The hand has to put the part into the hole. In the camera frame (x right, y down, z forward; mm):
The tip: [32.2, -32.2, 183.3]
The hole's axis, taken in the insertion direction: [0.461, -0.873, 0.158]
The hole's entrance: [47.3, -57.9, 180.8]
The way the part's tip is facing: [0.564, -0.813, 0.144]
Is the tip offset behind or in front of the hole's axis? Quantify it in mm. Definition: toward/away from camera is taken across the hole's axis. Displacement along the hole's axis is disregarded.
7.0 mm behind
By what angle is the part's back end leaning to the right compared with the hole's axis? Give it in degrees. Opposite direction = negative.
-7
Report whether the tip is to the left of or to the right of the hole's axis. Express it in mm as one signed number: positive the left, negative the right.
1.9
